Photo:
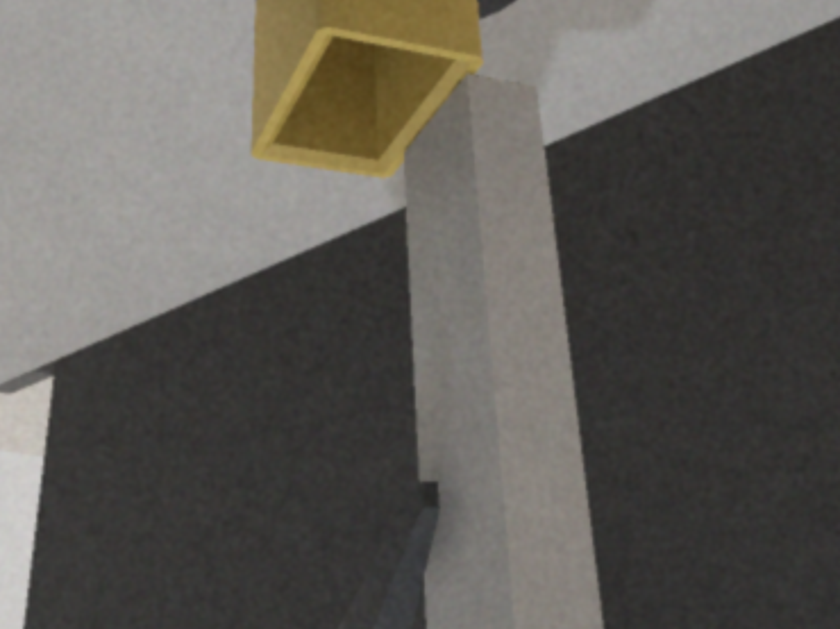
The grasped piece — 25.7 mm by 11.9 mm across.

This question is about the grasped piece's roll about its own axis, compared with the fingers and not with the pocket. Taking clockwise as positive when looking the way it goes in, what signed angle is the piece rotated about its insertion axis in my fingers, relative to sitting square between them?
15°

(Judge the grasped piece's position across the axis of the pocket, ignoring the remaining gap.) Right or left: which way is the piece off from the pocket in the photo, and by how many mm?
Right, 17.4 mm

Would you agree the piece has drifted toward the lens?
No
